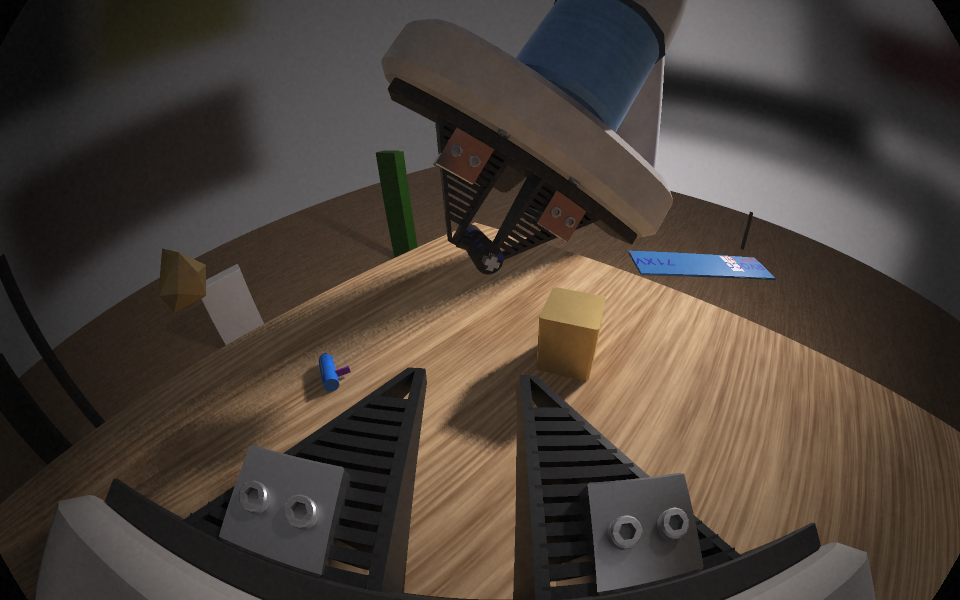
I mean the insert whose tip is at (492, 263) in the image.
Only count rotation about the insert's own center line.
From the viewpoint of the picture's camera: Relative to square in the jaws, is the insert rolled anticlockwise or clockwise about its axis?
anticlockwise
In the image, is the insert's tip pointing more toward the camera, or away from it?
toward
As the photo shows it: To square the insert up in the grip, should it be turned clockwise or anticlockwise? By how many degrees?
clockwise, 9°
